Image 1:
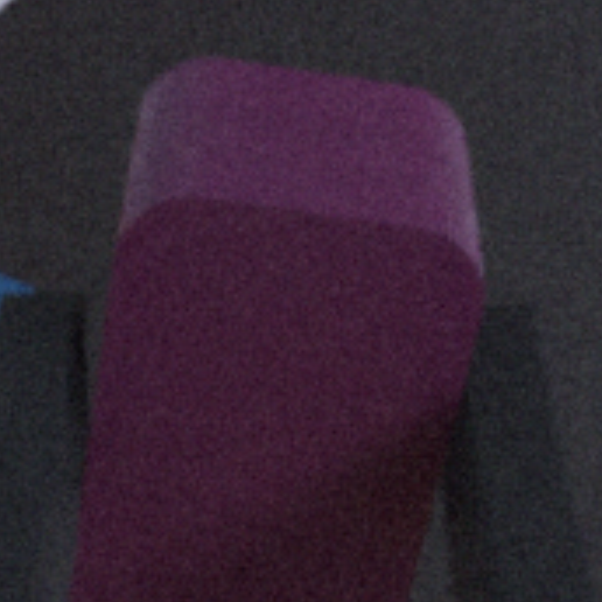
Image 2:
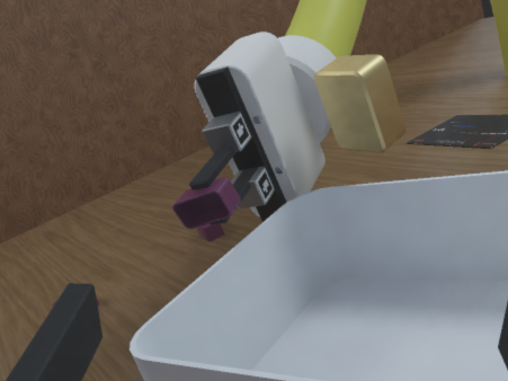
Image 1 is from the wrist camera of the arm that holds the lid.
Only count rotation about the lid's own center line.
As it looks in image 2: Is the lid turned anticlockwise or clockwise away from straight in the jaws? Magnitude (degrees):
8 deg anticlockwise

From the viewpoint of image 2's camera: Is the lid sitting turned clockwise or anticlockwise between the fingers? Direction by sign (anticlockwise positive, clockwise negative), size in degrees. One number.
8

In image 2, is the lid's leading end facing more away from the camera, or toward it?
toward

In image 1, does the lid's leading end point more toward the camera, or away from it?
away
